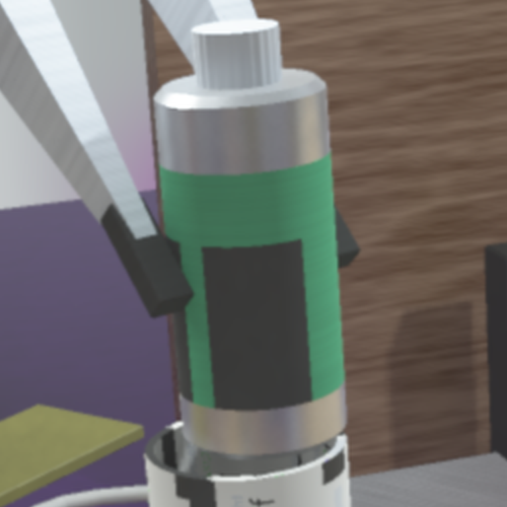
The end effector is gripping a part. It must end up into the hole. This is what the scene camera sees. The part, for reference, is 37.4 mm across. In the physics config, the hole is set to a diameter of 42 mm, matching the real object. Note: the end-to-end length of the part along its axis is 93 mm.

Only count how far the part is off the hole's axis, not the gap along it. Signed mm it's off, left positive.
-5 mm
